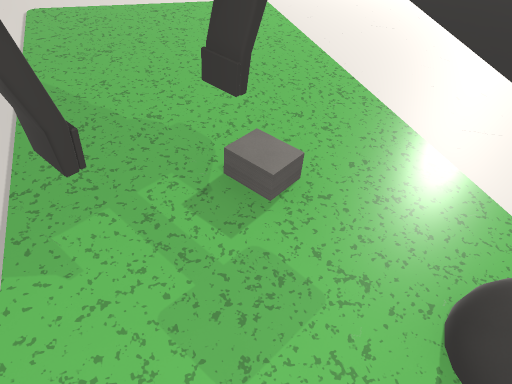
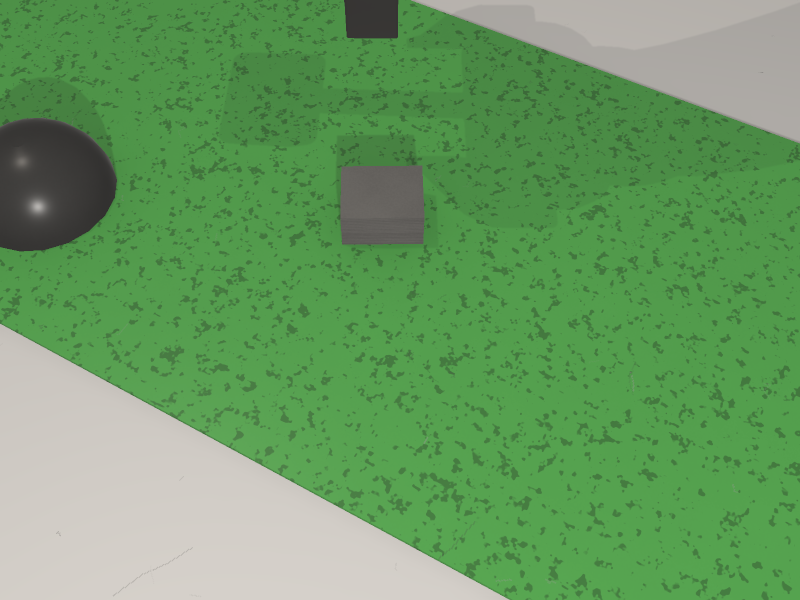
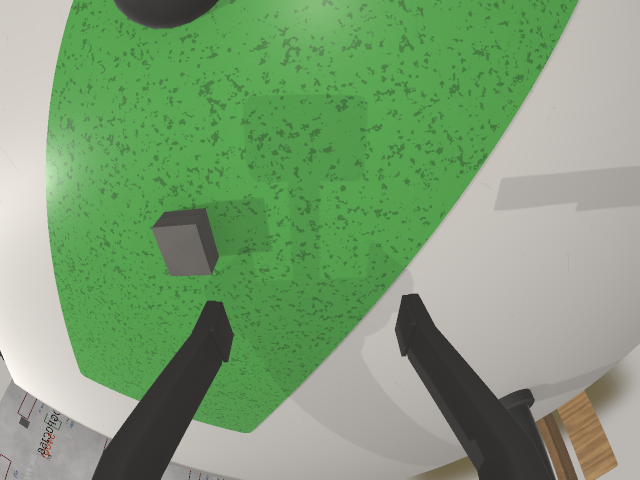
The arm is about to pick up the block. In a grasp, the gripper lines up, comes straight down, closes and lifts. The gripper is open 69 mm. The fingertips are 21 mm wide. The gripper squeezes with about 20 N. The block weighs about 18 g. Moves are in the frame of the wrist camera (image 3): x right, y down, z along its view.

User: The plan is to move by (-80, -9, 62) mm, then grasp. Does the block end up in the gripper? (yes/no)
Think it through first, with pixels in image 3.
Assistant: Open fingertips: (146, 274) and (241, 273)
Their height above the table: 14 mm
Way in: clear.
The fingers overlap it by 5 mm from their tips.
Width at the pads: 28 mm
Once gripped, the pads press on it head-on.
Weight: about 18 g
Center of mass: (186, 243), 15 mm horizontally from the middle of where it's gripped
The pads can hold that.
Answer: yes

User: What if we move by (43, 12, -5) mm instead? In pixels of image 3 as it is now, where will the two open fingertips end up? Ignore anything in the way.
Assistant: (335, 352) and (492, 334)

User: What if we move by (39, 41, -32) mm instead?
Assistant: (324, 456) and (504, 425)

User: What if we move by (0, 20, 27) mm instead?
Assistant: (246, 343) and (382, 338)

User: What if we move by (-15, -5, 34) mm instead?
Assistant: (220, 292) and (352, 288)
